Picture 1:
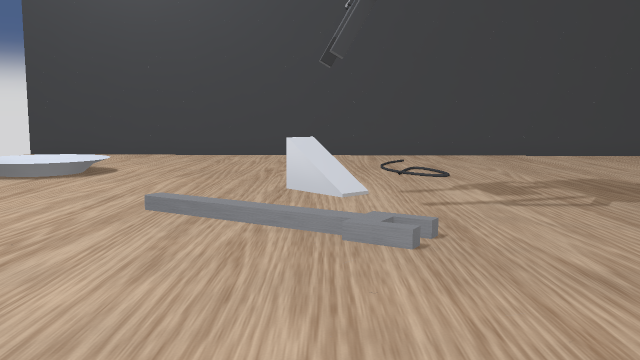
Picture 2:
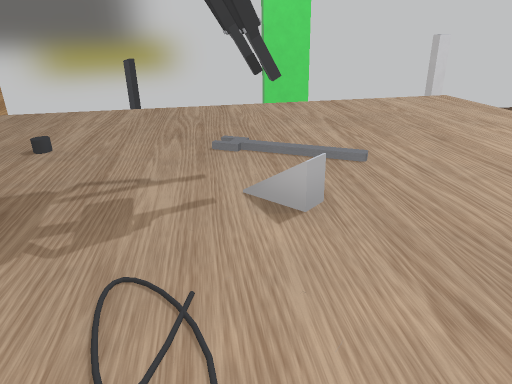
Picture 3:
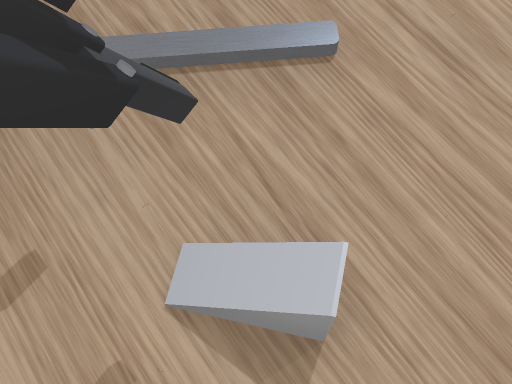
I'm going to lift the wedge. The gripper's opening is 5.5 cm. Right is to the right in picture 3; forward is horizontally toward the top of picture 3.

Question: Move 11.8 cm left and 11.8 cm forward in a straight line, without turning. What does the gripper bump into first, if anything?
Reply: Nothing
